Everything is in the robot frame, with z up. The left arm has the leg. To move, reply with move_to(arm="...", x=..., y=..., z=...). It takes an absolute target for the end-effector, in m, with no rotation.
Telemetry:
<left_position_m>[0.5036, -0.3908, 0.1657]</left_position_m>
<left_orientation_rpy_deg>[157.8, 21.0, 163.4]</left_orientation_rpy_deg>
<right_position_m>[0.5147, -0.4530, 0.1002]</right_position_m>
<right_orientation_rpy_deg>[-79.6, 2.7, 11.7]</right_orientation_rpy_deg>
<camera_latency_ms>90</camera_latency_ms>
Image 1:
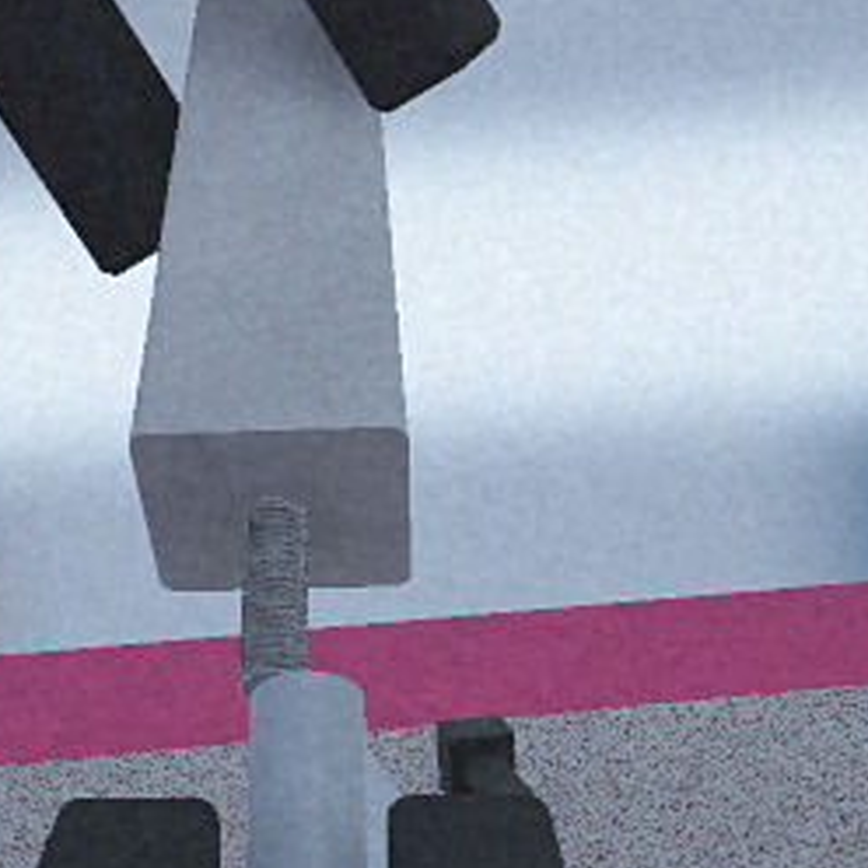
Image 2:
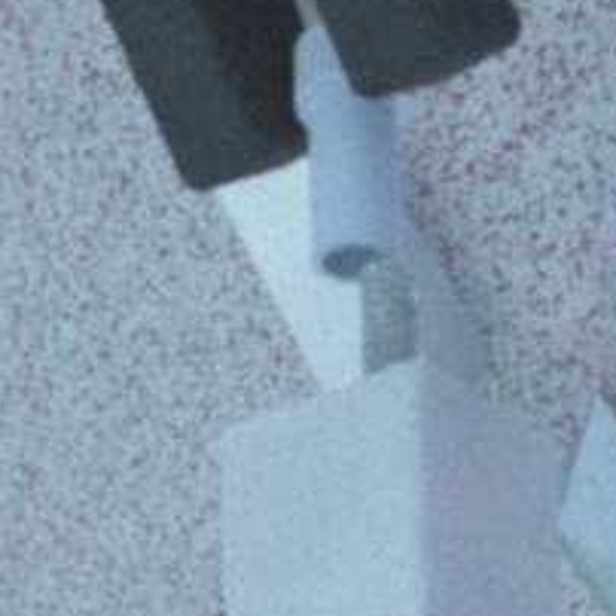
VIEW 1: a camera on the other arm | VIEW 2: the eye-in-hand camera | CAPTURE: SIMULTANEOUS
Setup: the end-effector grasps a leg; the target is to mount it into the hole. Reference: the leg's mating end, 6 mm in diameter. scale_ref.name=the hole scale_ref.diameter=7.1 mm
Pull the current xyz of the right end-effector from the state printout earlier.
[0.5147, -0.4530, 0.1002]
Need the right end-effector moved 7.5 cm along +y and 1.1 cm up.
move_to(arm="right", x=0.5147, y=-0.3780, z=0.1112)
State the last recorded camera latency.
90 ms
